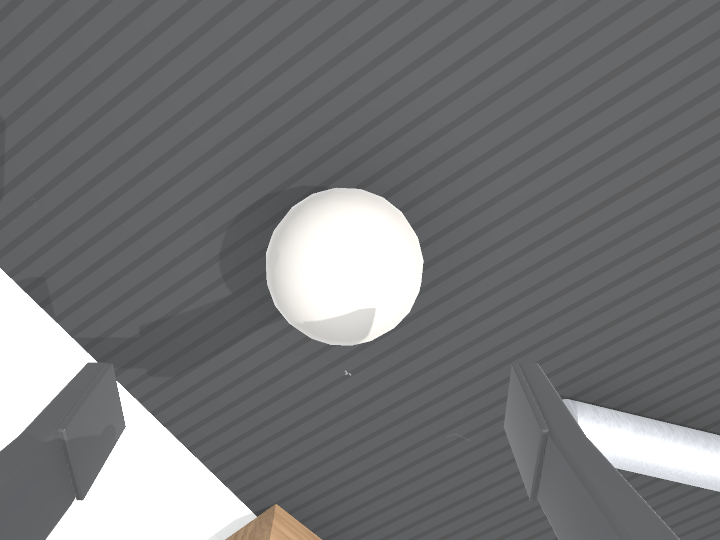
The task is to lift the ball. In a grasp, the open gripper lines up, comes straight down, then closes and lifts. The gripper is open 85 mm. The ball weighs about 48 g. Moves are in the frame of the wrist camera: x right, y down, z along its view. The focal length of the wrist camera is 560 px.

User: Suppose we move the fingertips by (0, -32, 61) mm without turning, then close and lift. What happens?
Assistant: It's held firmly, and lifts cleanly.
